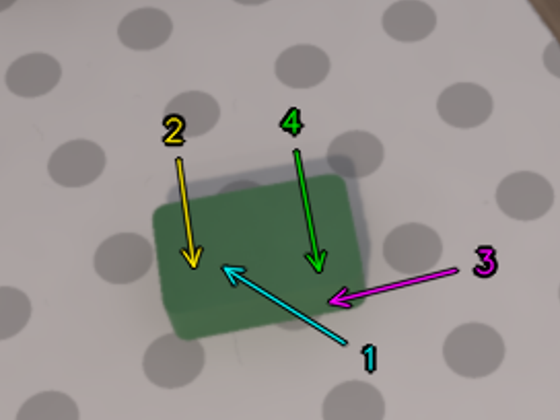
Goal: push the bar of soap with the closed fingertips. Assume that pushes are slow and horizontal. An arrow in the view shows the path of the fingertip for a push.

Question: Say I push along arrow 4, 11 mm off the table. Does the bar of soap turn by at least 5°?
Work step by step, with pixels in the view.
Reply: The push goes from (296, 151) to (318, 270).
In the view, it goes mostly down.
The center of mass is at (260, 256).
The push's line passes right of the center of mass.
Pushing down, right of the center of mass, turns it clockwise.
Answer: Yes.
